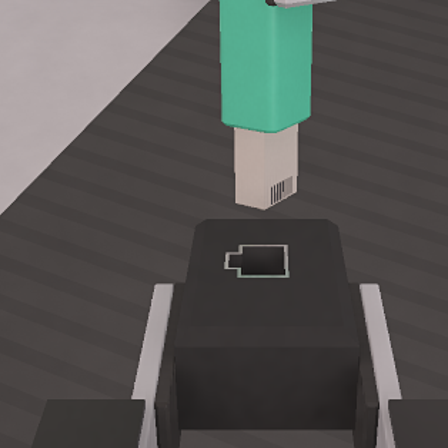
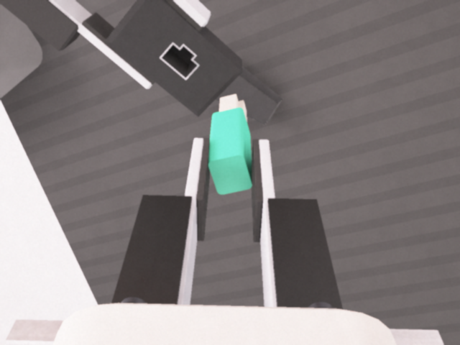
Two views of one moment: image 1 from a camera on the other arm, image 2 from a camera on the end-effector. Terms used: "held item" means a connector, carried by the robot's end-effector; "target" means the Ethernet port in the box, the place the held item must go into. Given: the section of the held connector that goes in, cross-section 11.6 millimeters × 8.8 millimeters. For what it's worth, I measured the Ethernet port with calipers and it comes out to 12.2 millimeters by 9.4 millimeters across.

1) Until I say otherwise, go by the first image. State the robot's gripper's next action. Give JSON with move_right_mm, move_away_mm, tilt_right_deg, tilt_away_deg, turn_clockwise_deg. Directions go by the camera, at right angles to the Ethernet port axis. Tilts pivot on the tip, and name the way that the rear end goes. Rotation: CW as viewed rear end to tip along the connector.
{"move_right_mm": -0.6, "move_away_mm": -28.0, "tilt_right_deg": 0, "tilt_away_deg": 0, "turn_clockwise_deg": -33}
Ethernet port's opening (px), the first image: [263, 260]
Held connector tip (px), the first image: [266, 198]
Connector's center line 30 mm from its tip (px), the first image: [266, 37]
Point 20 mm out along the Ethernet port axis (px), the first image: [262, 143]
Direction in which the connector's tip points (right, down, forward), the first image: [0.00, 0.88, 0.48]
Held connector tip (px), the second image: [231, 108]
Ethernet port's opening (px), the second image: [179, 61]
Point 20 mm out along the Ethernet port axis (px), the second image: [173, 81]
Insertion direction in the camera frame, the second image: [0.01, -0.54, 0.84]
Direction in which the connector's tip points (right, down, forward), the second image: [0.01, -0.54, 0.84]
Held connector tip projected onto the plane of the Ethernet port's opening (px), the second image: [231, 107]
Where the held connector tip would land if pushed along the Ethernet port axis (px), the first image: [266, 202]
